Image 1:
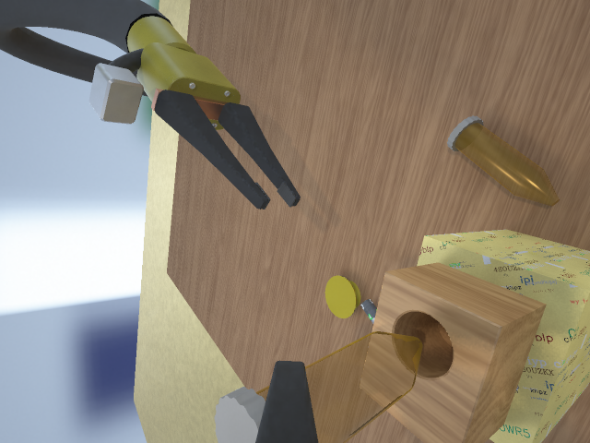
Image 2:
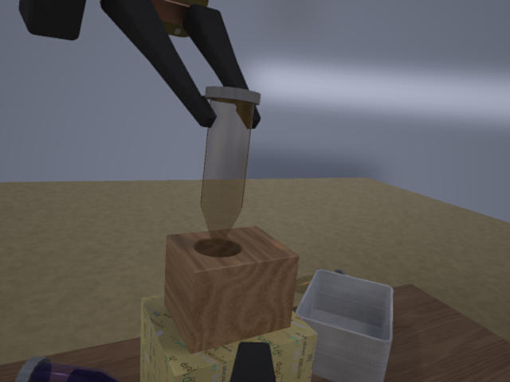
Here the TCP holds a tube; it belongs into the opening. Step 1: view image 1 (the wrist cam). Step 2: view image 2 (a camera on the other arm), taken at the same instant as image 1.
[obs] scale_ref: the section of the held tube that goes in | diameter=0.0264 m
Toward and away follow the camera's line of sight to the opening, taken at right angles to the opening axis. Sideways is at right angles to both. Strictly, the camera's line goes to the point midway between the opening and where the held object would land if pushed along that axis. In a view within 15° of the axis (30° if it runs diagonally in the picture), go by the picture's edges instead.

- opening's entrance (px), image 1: (420, 344)
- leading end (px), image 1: (415, 343)
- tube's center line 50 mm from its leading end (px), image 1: (345, 389)
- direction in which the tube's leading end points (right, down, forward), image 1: [0.76, -0.11, 0.64]
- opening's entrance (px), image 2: (217, 246)
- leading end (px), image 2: (217, 242)
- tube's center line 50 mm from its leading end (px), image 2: (225, 164)
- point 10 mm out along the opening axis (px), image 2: (218, 232)
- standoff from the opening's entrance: 3 mm
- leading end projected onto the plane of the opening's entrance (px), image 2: (217, 247)
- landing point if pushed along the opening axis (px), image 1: (419, 342)
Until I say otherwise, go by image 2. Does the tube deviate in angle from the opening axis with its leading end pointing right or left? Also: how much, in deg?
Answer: left, 2 degrees
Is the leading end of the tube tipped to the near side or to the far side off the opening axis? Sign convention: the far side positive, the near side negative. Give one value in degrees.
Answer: -5
